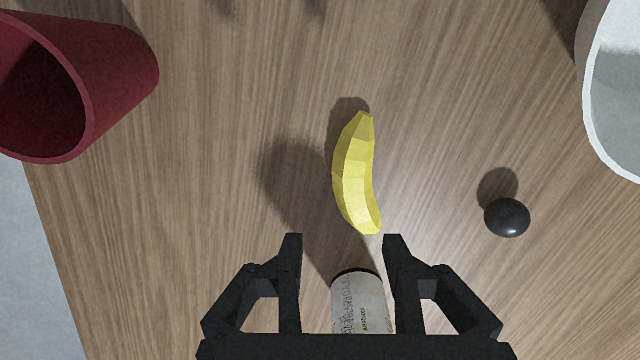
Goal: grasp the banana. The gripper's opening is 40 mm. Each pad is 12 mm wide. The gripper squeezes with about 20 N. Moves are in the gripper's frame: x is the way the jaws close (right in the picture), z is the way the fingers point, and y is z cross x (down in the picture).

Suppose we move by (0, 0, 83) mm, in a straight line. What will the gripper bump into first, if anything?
The banana

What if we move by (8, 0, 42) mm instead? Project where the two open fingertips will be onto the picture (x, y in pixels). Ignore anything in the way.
(320, 195) and (384, 196)

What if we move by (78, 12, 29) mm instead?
(435, 224) and (501, 225)

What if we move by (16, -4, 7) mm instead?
(333, 226) and (411, 227)

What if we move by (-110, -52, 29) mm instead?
(84, 122) and (163, 123)
